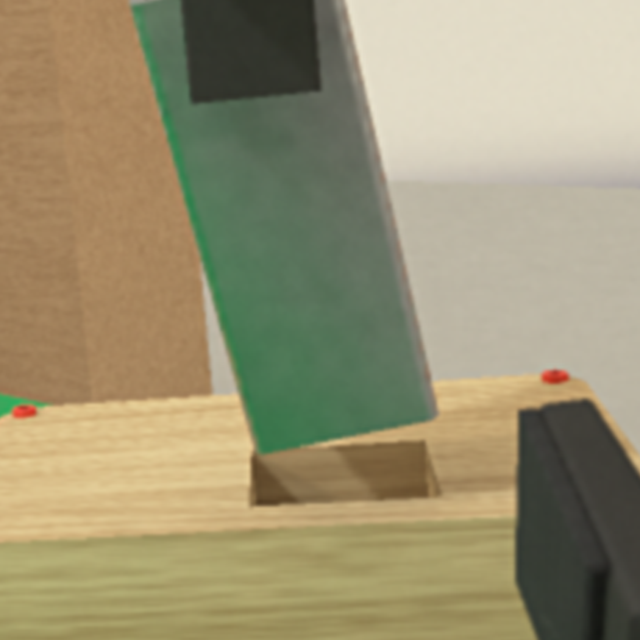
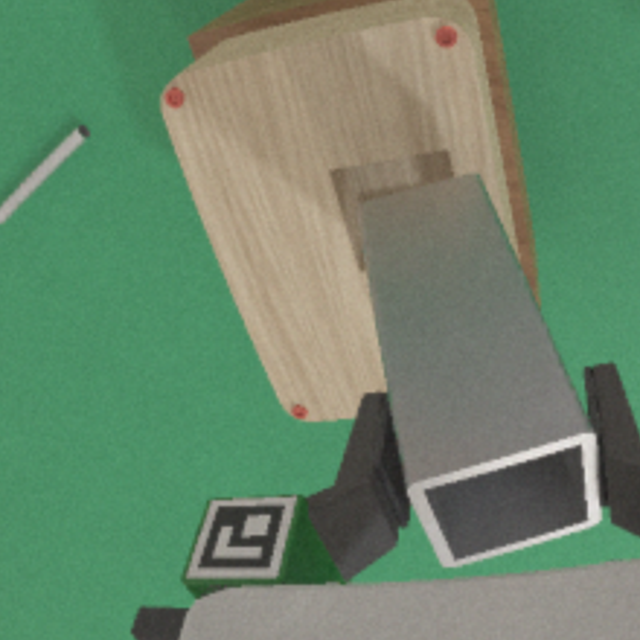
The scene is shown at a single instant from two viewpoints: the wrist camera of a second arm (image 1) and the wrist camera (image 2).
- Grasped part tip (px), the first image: [339, 393]
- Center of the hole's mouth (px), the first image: [340, 472]
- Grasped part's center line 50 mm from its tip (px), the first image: [270, 120]
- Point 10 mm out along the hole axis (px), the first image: [336, 417]
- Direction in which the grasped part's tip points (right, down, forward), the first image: [0.29, 0.89, 0.36]
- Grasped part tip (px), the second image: [430, 238]
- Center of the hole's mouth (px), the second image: [401, 213]
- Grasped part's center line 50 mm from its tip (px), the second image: [476, 390]
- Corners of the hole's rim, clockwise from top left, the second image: [328, 170], [448, 149], [471, 255], [359, 272]
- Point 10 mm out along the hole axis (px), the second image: [396, 232]
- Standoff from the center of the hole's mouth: 16.9 mm
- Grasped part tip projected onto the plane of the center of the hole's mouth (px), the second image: [435, 206]
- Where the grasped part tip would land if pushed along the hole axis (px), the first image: [346, 489]
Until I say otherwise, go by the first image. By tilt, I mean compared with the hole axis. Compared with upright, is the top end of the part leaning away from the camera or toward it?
toward
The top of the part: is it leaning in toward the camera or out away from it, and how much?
In toward the camera, 13 degrees
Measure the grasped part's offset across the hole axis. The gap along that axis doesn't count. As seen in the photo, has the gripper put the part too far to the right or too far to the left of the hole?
It has put it too far to the right.
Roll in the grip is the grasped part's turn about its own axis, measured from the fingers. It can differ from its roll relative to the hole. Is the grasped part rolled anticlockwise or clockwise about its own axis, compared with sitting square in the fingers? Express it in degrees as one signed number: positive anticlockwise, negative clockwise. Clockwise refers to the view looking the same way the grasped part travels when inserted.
-1
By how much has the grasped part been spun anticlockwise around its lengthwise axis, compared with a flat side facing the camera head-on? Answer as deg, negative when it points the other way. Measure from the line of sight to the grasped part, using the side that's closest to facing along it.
-3
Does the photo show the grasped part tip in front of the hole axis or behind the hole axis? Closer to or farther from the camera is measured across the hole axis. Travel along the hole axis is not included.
In front
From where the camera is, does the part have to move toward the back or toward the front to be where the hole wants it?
back
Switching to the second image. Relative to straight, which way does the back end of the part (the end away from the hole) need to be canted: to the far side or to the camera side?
Camera side
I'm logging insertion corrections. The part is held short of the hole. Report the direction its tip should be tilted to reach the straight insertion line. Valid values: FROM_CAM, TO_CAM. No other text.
FROM_CAM
